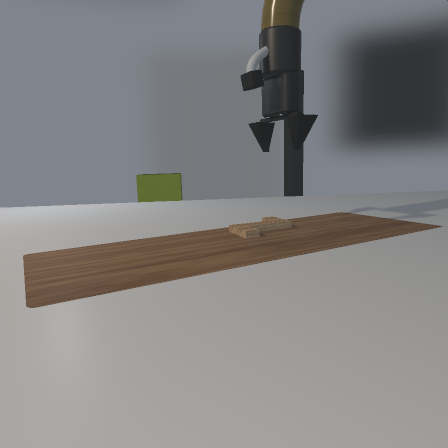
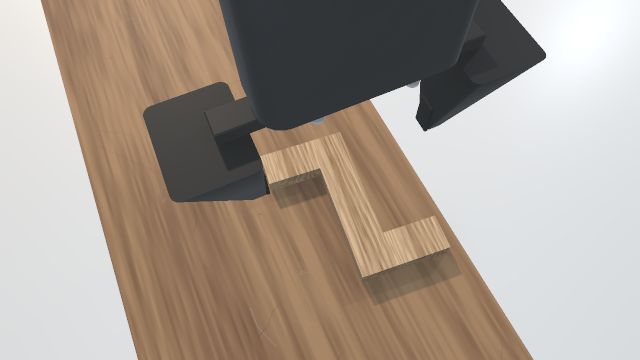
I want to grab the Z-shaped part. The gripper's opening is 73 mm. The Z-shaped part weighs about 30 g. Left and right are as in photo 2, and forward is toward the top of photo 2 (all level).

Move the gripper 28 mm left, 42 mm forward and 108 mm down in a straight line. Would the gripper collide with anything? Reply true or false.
false
